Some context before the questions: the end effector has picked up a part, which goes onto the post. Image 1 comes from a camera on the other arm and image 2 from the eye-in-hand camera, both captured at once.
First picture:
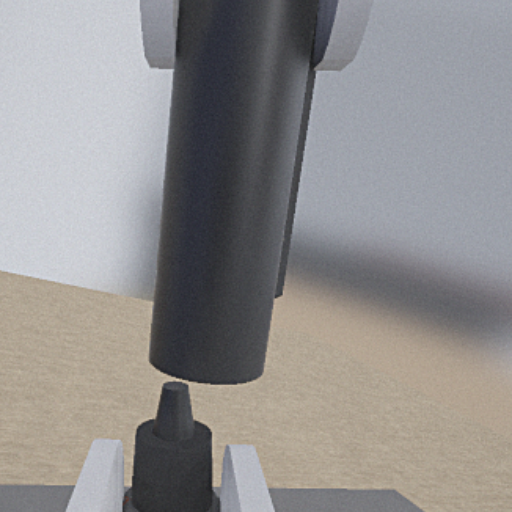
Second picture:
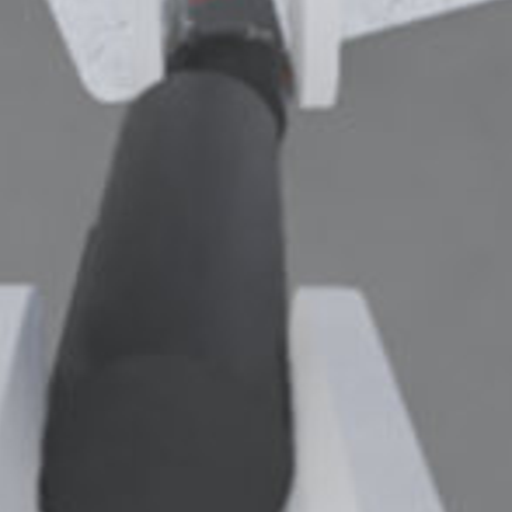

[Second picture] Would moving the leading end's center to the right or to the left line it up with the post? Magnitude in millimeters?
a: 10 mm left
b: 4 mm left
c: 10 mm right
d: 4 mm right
d
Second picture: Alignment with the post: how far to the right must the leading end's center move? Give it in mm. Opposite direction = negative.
4
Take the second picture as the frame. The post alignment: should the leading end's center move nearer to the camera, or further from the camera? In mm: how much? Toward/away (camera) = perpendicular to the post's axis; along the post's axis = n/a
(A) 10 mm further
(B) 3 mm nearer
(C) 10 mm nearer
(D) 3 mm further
D
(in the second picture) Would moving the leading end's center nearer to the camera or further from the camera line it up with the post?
Further
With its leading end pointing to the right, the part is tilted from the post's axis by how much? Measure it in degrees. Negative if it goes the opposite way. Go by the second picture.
4
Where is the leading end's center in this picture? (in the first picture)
(205, 365)
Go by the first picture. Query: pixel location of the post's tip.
(175, 385)
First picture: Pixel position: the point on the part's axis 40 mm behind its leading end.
(243, 44)
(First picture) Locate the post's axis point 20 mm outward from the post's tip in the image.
(180, 245)
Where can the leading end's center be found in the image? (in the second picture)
(198, 145)
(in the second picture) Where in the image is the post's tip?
(238, 150)
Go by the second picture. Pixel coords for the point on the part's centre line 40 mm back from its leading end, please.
(174, 389)
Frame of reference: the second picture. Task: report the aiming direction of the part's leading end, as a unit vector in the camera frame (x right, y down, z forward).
[0.09, -0.35, 0.93]
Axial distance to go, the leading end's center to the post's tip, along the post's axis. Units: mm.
4 mm
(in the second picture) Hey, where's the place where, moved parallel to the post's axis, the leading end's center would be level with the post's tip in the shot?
(197, 128)
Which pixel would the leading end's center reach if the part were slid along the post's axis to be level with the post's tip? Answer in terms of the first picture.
(204, 393)
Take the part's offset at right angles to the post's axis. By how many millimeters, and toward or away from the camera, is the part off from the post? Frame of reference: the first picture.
3 mm toward the camera.
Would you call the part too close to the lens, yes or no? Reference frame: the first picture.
Yes
